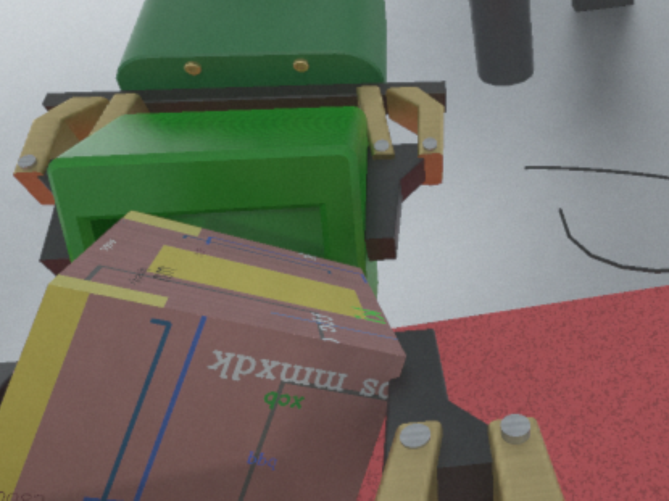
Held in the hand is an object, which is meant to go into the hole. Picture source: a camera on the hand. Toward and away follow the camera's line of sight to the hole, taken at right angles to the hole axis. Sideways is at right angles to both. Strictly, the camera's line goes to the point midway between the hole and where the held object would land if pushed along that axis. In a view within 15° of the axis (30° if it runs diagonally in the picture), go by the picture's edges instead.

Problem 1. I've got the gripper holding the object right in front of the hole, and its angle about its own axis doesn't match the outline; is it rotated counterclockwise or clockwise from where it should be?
It's rotated 24.0° clockwise from where it should be.
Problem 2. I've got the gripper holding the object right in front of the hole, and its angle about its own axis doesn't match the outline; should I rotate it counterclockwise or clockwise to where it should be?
Rotate it 24.0° counterclockwise.
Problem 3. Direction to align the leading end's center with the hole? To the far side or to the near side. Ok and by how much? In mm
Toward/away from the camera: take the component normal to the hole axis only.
far side, 6.7 mm
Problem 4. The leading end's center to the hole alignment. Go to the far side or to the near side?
far side
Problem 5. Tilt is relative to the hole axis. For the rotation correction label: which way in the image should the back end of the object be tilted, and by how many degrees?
Left, 4.5°
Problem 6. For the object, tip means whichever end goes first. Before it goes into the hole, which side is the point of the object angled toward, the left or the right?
It's angled toward the left.
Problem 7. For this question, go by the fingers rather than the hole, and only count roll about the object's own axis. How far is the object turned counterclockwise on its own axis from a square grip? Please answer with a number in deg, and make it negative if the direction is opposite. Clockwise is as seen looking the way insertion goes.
-22.2
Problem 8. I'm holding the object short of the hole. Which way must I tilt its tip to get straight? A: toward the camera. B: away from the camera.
A
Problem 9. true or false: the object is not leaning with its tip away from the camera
false
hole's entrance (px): x=217, y=287
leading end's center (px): x=224, y=320
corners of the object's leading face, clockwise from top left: x=131, y=210, x=360, y=268, x=307, y=417, x=66, y=381
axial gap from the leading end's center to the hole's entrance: 20.2 mm
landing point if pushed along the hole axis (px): x=245, y=275
